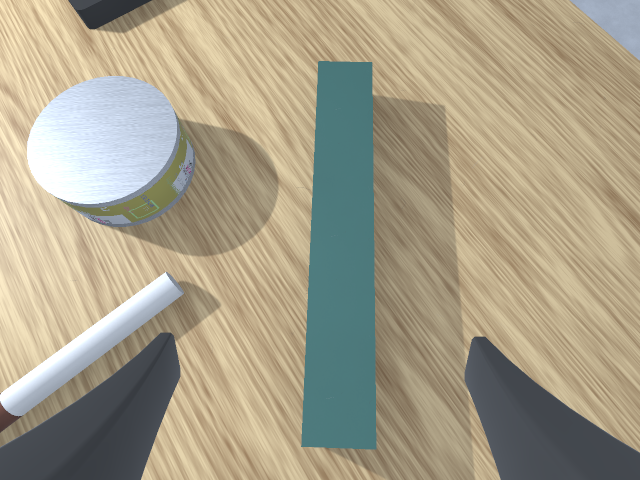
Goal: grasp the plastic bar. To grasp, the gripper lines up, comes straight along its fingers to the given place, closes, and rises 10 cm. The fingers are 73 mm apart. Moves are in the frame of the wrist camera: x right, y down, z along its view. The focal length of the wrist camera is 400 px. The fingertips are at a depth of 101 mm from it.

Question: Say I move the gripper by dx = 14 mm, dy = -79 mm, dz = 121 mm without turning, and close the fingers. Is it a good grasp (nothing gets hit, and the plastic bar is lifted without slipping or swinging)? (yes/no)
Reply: no

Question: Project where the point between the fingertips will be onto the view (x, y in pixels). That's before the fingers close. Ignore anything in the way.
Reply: (345, 149)

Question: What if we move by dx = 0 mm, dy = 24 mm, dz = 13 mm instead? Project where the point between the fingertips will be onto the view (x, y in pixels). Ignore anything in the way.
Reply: (321, 427)

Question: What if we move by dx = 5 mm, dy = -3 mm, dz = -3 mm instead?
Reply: (343, 345)
